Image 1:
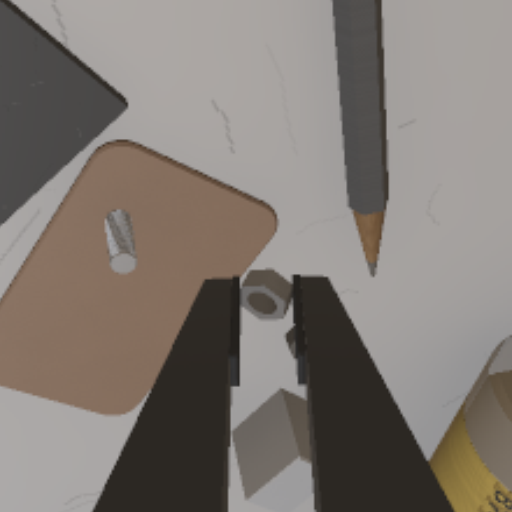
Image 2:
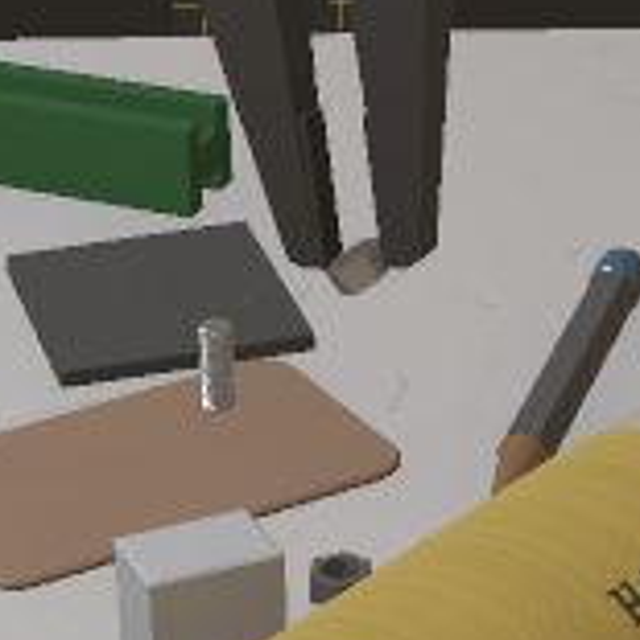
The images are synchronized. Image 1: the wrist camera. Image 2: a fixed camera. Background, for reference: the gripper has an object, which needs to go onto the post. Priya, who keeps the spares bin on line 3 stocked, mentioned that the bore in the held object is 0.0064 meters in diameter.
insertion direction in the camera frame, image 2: [0.07, 0.93, 0.36]
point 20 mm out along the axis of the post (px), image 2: (209, 222)
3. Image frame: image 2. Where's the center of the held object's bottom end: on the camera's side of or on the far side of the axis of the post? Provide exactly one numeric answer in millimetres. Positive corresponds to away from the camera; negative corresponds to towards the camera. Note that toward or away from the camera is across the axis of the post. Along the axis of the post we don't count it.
-12.2
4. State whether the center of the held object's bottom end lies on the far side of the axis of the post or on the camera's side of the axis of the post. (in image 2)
camera's side
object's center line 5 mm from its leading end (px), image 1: (262, 302)
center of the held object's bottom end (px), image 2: (368, 279)
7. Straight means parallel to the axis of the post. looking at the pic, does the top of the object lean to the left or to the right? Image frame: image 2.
left
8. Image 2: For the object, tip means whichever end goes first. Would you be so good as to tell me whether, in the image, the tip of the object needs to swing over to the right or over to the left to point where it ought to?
It needs to swing 31° over to the left.
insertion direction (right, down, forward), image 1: [-0.19, -0.66, 0.73]
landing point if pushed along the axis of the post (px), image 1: (258, 243)
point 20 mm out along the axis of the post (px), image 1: (131, 328)
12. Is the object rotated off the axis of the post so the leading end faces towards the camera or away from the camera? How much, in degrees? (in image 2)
towards, 9°
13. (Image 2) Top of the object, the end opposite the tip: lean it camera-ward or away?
Camera-ward
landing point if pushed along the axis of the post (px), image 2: (370, 351)
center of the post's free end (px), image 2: (215, 325)
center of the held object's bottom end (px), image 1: (270, 285)
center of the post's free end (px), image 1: (123, 263)
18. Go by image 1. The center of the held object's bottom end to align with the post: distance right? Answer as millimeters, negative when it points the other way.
-29.2
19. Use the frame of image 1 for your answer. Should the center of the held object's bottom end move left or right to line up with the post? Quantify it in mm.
left, 29.2 mm
